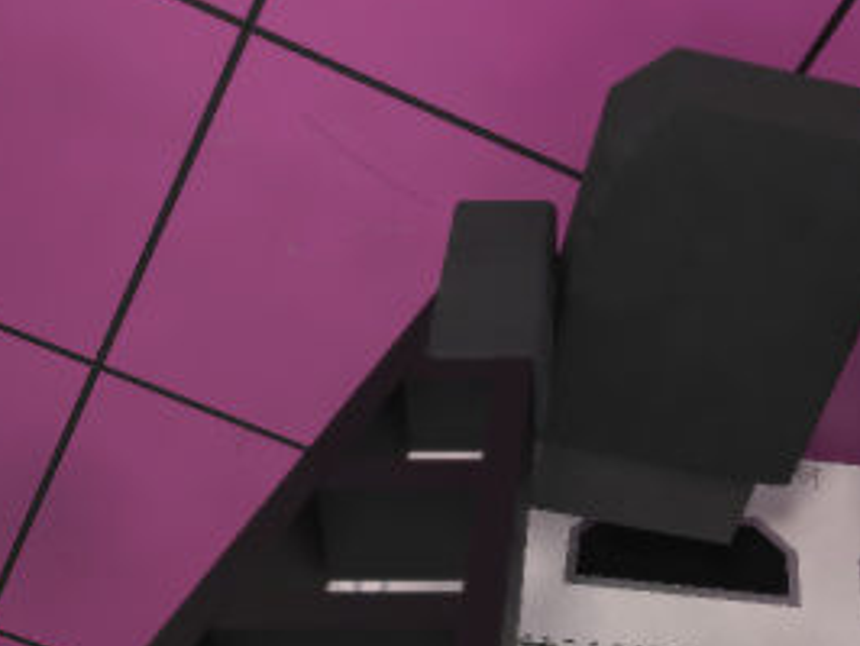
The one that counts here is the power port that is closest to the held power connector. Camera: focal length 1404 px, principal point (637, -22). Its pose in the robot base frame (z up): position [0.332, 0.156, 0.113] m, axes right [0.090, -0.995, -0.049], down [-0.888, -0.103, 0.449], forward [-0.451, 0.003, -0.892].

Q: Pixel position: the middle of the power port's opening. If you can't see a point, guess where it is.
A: (683, 551)
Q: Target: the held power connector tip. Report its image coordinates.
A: (627, 493)
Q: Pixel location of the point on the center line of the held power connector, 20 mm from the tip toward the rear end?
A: (682, 350)
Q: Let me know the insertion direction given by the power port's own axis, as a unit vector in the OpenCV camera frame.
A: [-0.09, 0.89, 0.45]
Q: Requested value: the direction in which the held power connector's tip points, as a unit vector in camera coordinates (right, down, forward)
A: [-0.25, 0.83, 0.49]
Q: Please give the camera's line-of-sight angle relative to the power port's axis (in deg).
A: 41
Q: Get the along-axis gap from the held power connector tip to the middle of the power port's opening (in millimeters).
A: 5
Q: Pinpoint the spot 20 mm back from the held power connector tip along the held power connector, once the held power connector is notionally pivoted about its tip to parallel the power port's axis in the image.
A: (646, 336)
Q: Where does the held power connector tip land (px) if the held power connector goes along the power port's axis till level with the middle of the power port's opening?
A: (623, 529)
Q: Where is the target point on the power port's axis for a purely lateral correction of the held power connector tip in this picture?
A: (688, 516)
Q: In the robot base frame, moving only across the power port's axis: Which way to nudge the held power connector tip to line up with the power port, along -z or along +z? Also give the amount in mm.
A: 2 mm +z
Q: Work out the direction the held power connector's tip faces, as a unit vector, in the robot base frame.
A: [-0.98, 0.17, -0.06]
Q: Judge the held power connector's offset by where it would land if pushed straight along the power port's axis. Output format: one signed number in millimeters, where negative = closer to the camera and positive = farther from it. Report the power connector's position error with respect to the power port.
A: 2
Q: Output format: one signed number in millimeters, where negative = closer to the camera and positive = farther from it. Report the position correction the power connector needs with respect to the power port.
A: -2
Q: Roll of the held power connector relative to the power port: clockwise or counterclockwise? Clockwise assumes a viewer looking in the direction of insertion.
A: Counterclockwise
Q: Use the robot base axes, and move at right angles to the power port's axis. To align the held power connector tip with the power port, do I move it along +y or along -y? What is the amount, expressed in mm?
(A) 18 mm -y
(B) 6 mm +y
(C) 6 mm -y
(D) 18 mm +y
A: C
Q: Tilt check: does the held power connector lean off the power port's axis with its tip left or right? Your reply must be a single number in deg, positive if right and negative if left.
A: -10
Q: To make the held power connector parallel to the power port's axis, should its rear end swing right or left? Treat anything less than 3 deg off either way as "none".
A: Left
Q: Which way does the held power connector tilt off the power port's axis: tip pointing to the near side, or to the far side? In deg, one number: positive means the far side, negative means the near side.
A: 3
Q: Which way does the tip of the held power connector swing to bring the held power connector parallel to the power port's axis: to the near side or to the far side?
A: Near side
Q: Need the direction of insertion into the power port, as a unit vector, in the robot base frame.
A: [-1.00, 0.00, 0.00]
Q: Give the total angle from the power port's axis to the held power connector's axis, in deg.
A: 10
